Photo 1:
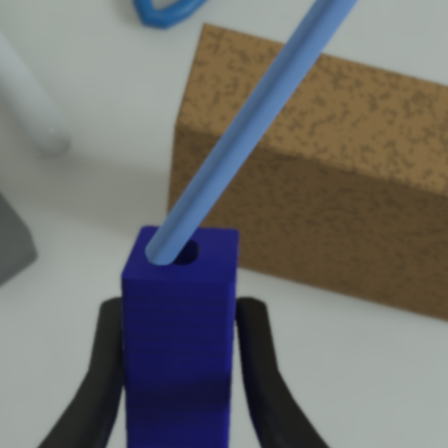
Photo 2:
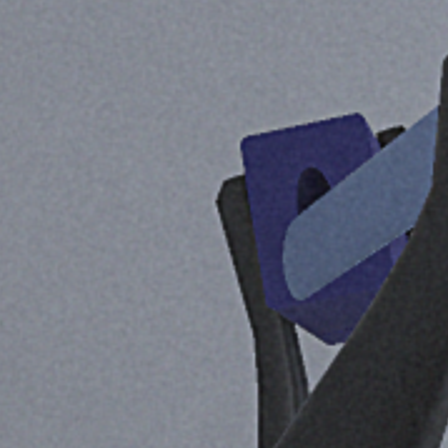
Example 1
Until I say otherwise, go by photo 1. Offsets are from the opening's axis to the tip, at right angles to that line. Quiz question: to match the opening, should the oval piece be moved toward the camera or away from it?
Away from it
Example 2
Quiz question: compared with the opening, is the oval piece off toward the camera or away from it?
Toward it
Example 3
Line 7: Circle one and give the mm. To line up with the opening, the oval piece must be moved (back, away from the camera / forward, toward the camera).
Back, away from the camera, 5 mm
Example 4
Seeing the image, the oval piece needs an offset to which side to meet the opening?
The right
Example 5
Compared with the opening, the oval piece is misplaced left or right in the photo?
Left
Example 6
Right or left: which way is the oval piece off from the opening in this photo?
It's off to the left.
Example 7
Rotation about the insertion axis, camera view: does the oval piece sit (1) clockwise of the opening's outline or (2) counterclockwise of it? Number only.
1
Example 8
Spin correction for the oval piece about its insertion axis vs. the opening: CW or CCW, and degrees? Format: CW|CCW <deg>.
CCW 10.4
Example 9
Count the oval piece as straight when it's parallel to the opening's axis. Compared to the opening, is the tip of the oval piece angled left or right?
Left.
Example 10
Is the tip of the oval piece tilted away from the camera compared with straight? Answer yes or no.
yes
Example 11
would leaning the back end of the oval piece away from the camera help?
yes
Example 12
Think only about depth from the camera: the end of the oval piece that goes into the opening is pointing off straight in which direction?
Away from the camera
